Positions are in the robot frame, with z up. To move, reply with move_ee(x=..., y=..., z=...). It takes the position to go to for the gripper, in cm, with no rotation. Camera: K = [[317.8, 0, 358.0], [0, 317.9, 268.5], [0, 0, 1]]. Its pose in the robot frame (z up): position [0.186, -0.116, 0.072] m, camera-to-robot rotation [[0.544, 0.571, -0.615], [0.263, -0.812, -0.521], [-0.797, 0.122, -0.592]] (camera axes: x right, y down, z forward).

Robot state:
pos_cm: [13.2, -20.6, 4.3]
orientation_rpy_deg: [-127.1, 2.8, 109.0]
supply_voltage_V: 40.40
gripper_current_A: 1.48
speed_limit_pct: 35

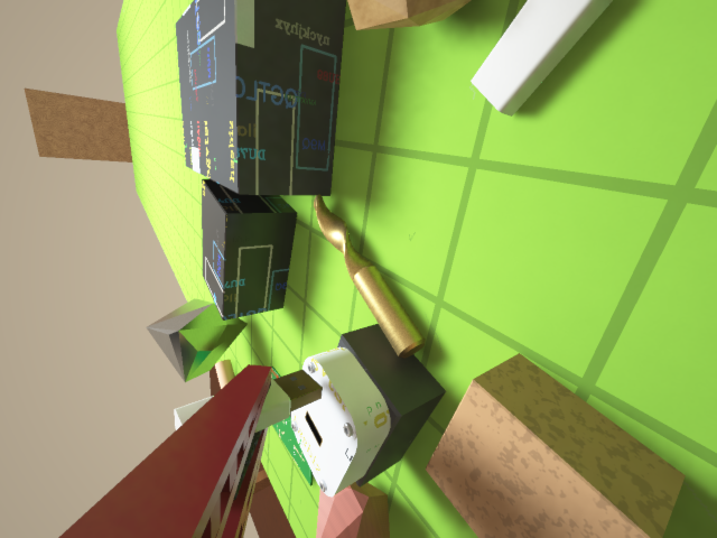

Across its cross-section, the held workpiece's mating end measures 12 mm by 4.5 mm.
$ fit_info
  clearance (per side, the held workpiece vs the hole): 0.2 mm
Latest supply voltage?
40.40 V
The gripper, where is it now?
[13.2, -20.6, 4.3]
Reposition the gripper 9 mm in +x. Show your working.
Now at [13.2, -20.6, 4.3]
Move by [0.9, 0.0, 0.0]
x: 13.2 + 0.9 = 14.1
y: -20.6 + 0.0 = -20.6
z: 4.3 + 0.0 = 4.3
Answer: move_ee(x=14.1, y=-20.6, z=4.3)
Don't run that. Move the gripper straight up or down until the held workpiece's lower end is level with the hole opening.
move_ee(x=13.2, y=-20.6, z=3.9)
